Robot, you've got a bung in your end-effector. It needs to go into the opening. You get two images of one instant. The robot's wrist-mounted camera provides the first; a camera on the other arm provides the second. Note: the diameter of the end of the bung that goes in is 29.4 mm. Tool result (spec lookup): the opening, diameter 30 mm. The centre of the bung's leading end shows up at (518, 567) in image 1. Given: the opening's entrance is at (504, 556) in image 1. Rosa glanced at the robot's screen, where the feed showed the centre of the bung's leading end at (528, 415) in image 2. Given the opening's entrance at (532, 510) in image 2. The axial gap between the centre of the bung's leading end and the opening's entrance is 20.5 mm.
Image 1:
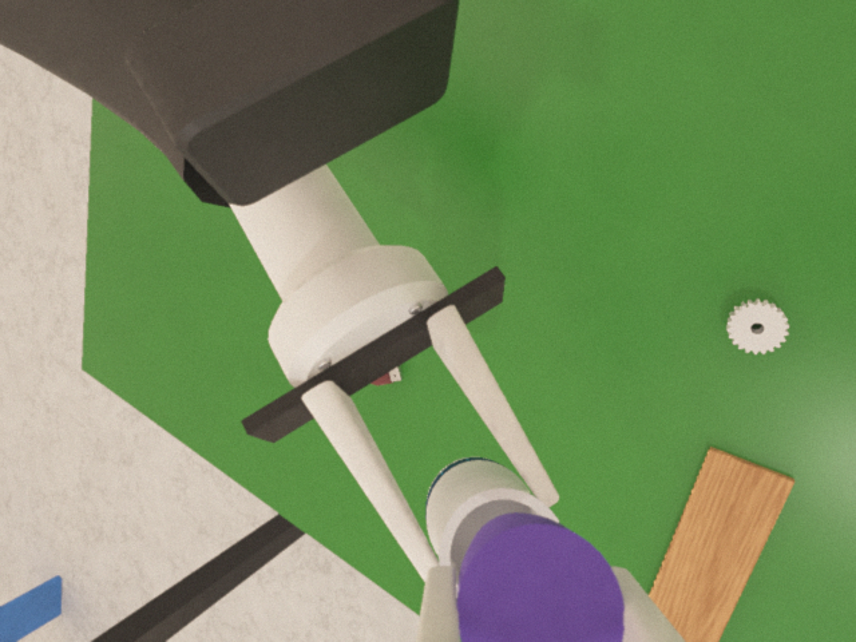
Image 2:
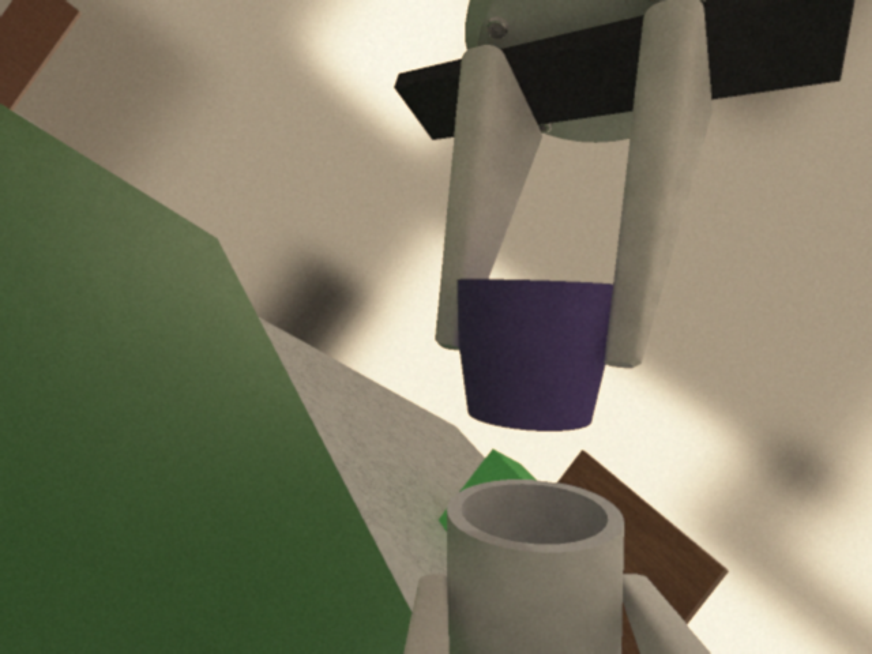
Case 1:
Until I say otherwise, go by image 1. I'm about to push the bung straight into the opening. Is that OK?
No. Shift the bung 3 mm toward the bottom of the picture. Then slide it straight in.
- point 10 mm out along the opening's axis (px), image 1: (510, 567)
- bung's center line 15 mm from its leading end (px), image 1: (529, 589)
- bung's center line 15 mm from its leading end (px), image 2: (532, 341)
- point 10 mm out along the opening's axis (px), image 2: (533, 463)
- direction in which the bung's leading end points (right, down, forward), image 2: [-0.04, 1.00, 0.05]
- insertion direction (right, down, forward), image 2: [0.00, 1.00, 0.06]
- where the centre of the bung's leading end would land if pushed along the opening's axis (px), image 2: (527, 514)
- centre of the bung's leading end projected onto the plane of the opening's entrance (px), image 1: (504, 546)
